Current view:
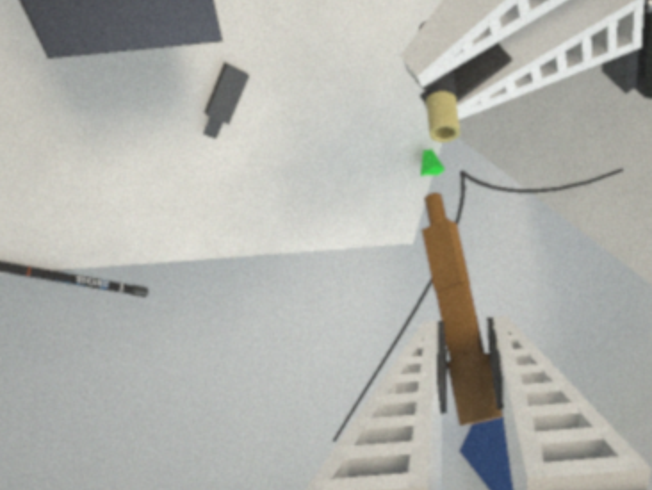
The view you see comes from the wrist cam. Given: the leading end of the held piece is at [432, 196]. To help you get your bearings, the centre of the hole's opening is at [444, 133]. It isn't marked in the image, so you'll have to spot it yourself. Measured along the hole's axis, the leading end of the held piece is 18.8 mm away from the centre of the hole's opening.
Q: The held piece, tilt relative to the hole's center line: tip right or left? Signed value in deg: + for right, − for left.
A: -6
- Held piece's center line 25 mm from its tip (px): [448, 269]
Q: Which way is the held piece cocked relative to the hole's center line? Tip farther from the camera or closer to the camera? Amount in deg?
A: 1° farther
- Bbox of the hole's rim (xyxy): [434, 127, 455, 139]
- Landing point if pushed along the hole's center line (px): [427, 143]
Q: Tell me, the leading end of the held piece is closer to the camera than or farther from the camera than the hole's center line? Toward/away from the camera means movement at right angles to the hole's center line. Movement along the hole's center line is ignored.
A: Farther
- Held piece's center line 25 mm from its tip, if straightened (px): [440, 271]
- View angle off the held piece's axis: 63°
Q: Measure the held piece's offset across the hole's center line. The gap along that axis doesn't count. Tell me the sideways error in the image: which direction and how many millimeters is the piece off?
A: Left, 6.0 mm
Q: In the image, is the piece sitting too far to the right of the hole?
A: No
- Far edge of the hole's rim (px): [445, 139]
